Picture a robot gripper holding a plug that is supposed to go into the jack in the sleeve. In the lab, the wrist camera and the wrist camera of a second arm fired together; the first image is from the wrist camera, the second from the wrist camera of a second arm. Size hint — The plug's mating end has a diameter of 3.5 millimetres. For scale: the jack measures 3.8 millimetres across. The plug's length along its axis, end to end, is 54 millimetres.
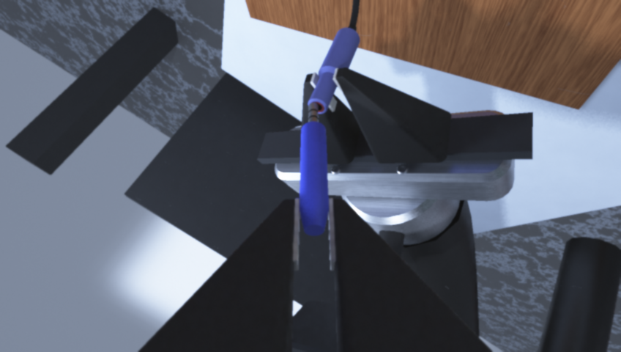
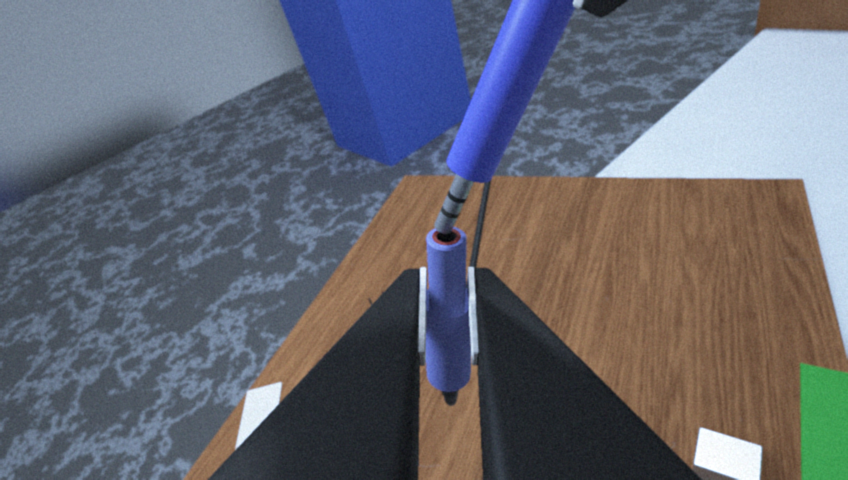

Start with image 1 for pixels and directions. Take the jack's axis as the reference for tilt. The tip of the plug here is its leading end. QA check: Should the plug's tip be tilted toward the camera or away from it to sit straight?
The tip should be tilted 15° toward the camera.
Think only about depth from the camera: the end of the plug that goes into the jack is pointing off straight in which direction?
Away from the camera
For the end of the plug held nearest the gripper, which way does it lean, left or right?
right
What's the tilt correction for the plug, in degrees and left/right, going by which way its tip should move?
15° right
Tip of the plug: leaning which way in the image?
Left
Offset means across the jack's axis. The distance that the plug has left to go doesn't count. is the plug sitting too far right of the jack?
no
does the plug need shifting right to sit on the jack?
yes
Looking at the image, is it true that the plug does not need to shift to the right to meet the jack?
No
